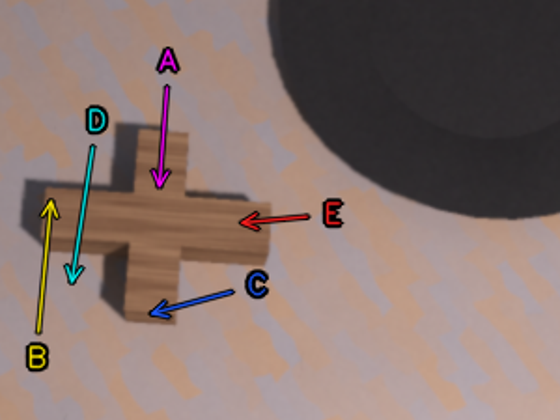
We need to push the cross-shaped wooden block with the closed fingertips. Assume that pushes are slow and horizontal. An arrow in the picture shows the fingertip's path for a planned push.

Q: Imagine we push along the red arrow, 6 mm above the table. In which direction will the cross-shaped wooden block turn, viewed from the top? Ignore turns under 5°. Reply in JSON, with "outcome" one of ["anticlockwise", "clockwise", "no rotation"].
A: {"outcome": "no rotation"}
